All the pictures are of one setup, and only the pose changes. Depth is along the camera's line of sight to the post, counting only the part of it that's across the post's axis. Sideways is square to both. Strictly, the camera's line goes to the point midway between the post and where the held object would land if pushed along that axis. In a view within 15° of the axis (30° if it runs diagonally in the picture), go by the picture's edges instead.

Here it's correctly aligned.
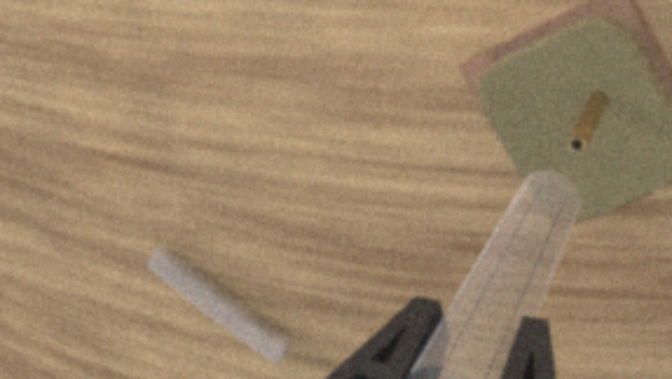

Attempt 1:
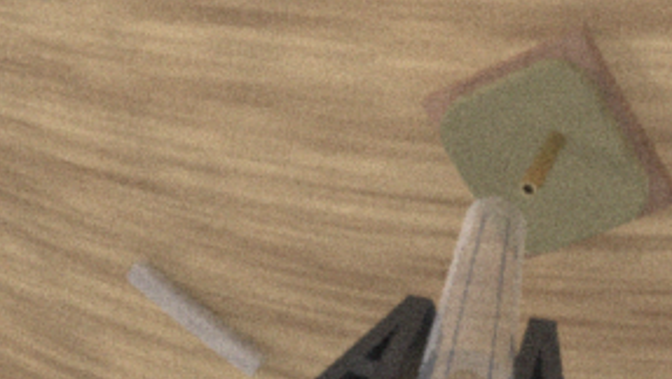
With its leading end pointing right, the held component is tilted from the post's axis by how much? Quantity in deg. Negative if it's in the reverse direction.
-7

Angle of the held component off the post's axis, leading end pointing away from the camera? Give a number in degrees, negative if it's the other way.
+14

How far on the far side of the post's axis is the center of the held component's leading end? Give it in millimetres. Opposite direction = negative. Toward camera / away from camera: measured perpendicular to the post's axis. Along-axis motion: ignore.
-4.0

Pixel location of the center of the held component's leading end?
(495, 223)

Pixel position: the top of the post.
(528, 189)

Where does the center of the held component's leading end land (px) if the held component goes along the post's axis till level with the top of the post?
(528, 169)

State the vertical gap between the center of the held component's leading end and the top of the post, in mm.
22.6 mm

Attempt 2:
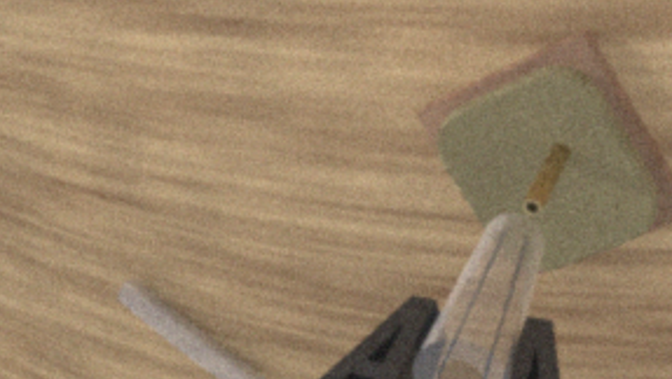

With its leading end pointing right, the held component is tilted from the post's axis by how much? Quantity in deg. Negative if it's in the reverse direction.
-2

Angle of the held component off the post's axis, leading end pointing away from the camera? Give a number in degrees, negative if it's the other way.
+16

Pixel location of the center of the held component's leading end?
(514, 241)

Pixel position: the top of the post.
(532, 207)

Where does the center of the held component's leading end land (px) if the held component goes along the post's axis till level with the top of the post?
(531, 207)

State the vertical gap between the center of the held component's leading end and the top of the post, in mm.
12.5 mm

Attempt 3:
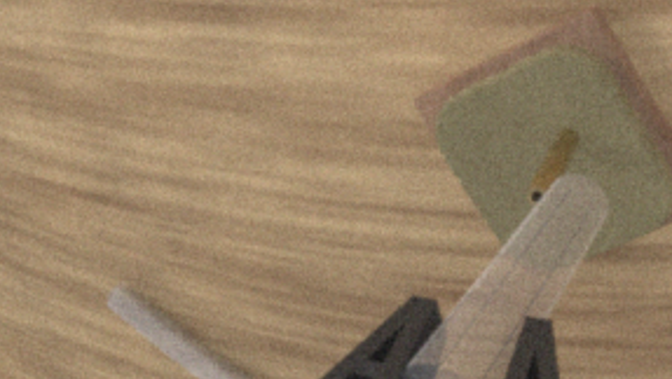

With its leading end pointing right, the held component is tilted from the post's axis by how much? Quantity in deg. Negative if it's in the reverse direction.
+6

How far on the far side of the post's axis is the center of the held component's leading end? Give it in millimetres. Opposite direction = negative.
-3.1

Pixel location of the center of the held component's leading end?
(578, 201)

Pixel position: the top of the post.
(537, 197)

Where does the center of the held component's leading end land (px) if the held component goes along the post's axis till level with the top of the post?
(579, 199)

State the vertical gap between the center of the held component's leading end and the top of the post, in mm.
0.7 mm

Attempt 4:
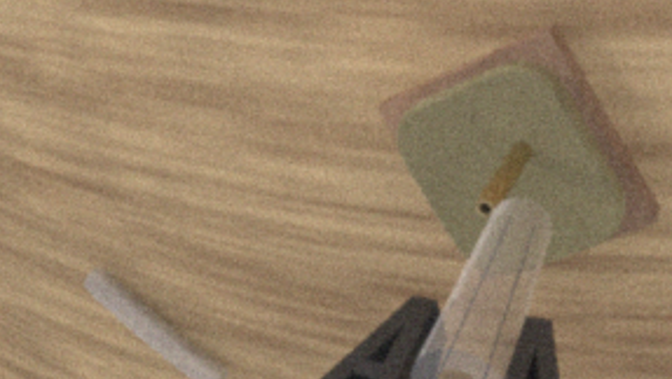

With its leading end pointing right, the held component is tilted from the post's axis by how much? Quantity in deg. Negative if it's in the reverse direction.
-2

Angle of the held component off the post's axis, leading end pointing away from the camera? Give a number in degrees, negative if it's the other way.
+11

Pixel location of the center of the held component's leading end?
(521, 224)

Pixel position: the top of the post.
(485, 208)

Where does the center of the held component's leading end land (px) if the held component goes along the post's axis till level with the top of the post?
(527, 214)

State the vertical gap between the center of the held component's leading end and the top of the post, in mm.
3.9 mm

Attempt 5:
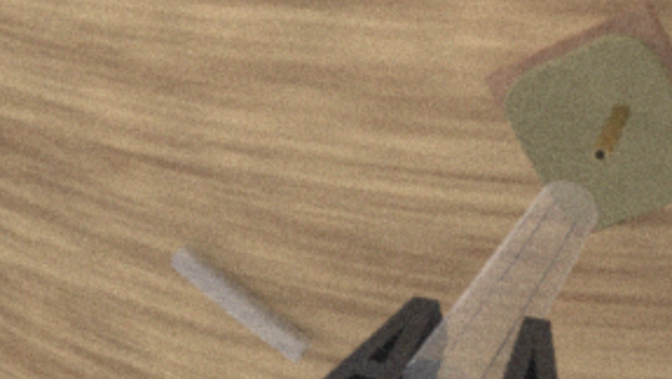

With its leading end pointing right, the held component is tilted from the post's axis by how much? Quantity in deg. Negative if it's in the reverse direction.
+3

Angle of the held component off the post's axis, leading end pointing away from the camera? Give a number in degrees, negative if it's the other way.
+1

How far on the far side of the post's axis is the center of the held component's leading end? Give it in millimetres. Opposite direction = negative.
-2.1

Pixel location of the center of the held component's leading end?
(567, 208)

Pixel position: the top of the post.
(600, 155)

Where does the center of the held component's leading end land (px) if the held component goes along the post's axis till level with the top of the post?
(600, 144)

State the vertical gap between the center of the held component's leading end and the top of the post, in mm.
29.0 mm

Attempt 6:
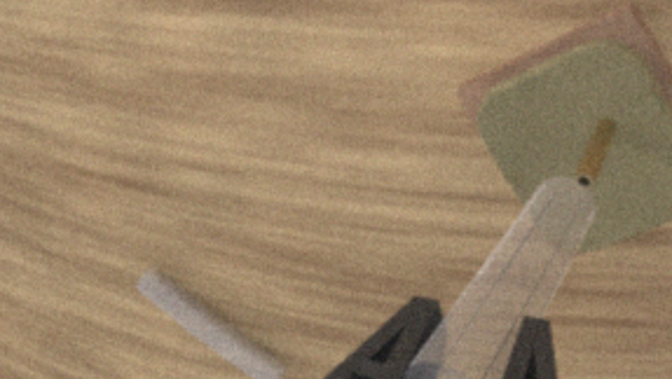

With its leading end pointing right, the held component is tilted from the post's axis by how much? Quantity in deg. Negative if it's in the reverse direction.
+4

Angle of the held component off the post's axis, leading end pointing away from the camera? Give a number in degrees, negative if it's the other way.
+1

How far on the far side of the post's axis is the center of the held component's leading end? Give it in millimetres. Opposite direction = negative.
-0.7

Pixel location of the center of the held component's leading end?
(565, 203)

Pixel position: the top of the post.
(583, 182)

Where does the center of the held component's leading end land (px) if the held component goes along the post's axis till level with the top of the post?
(577, 175)

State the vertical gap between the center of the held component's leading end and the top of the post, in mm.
10.8 mm

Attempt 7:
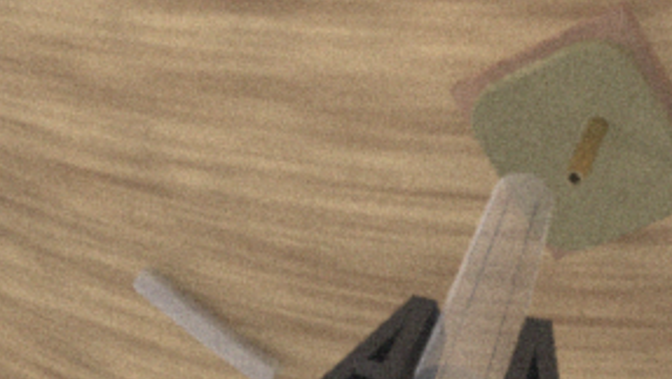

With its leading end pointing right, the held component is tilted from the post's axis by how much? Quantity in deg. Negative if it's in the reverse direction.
-5

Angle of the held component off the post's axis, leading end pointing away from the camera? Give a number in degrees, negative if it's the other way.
+4

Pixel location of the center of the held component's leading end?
(523, 199)

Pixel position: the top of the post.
(574, 178)

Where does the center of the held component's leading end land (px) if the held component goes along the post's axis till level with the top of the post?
(540, 169)

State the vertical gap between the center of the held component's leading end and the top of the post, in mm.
12.0 mm
